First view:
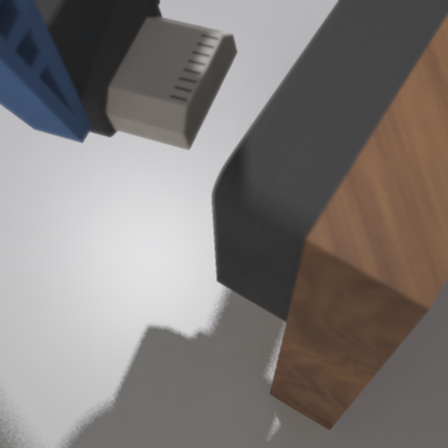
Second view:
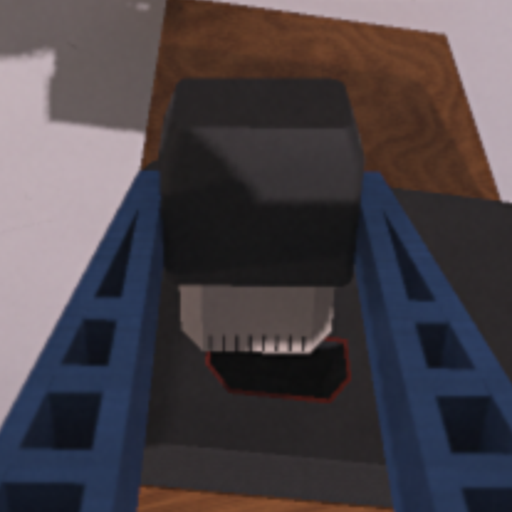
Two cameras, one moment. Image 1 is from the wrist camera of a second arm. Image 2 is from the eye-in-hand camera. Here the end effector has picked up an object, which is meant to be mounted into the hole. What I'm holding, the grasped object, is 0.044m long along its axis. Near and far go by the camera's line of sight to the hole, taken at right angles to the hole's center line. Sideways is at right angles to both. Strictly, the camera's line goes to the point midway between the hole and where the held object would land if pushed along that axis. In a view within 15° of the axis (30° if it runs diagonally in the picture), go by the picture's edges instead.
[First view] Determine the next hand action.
Tilt the object's tail end 13.5 degrees toward the top of the picture and 4.7 degrees toward the viewer, pivoting on its tip. Move the object 5.3 mm toward the top of the picture and 4.4 mm away from the viewer. Then guide it straight in.
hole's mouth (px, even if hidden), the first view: (294, 98)
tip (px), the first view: (210, 85)
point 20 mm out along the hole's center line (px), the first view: (204, 49)
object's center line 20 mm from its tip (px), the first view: (117, 62)
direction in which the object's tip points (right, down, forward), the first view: [0.92, 0.29, -0.26]
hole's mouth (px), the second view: (278, 363)
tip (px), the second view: (255, 326)
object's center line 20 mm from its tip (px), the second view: (258, 234)
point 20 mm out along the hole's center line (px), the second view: (304, 305)
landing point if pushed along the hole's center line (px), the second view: (240, 367)
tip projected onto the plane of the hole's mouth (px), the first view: (276, 121)
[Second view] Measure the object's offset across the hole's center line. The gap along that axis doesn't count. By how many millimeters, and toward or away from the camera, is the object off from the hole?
3.8 mm toward the camera.
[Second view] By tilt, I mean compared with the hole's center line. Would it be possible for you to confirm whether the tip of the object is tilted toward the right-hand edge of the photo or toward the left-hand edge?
It is tilted toward the right-hand edge.
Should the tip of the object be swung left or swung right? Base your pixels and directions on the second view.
It should be swung left.
